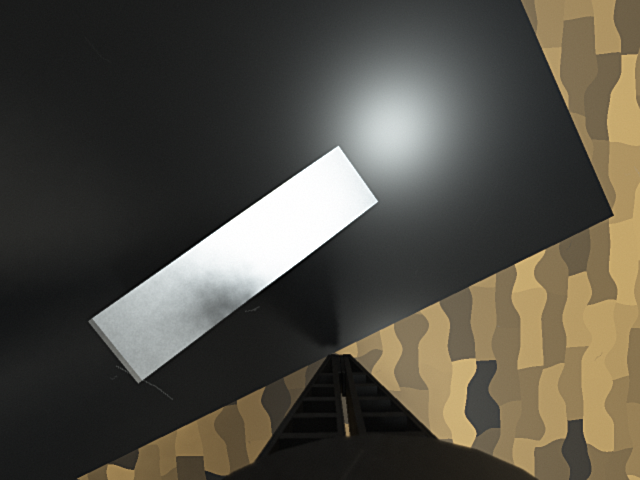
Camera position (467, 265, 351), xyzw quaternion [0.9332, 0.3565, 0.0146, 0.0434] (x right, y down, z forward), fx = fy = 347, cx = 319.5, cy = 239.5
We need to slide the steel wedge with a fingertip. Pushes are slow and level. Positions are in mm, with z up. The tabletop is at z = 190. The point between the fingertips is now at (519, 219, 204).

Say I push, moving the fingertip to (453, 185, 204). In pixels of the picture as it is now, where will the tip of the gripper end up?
(175, 324)

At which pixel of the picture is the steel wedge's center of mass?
(218, 276)

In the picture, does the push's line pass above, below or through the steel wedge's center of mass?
Below it

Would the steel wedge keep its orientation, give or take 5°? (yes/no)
no

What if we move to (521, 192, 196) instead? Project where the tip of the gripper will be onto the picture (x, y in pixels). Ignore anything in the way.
(302, 402)

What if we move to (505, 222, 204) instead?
(322, 340)

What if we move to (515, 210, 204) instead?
(320, 374)
